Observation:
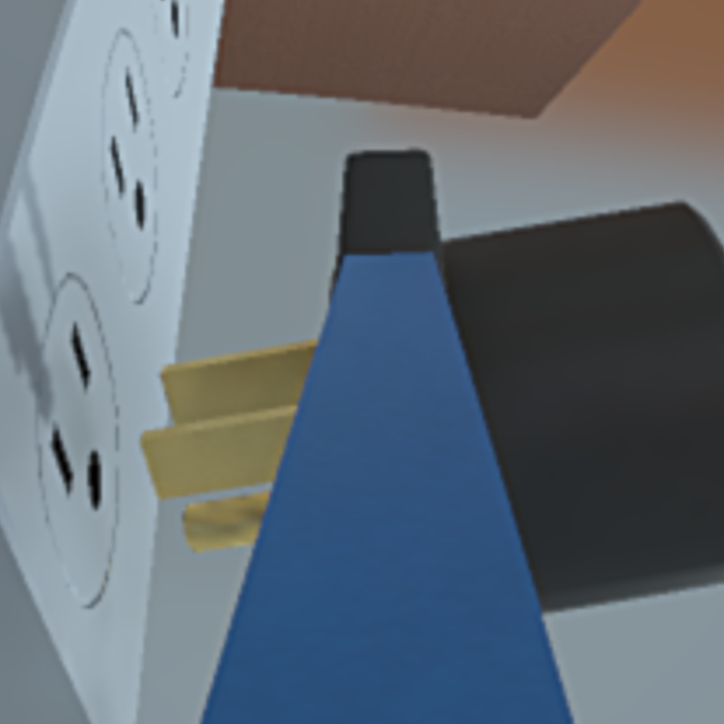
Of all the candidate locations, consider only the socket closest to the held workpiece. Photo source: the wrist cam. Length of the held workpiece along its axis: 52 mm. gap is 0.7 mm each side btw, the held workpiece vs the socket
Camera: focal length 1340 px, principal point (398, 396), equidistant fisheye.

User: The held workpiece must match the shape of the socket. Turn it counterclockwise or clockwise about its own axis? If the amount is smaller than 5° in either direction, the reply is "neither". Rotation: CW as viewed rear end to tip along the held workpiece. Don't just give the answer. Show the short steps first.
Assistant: Across its tip, its midline runs from (149, 402) to (194, 548)
Matched to the socket, that would run from (146, 422) to (196, 527)
So it's rolled about 21° clockwise
So: Counterclockwise
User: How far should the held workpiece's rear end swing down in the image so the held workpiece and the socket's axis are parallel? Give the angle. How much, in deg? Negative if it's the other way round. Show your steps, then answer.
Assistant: Tip at (172, 477)
50 mm back along its center line: (703, 389)
If it were straight, that would be at (703, 457)
The difference has a component of 67.5 px up in the image
At about 10.76 px/mm, that's 67.5 / 10.76 = 6.3 mm
Its rear end leans asin(6.3 / 50) = 7° that way, so its tip points down in the image
So: 7
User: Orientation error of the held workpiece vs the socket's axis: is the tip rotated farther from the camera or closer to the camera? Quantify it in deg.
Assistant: Farther, 4°
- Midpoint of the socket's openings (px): (82, 442)
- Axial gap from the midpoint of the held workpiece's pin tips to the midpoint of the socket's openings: 8.9 mm
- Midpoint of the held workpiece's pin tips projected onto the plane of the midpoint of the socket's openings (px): (80, 480)
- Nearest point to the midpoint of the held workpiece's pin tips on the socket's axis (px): (173, 439)
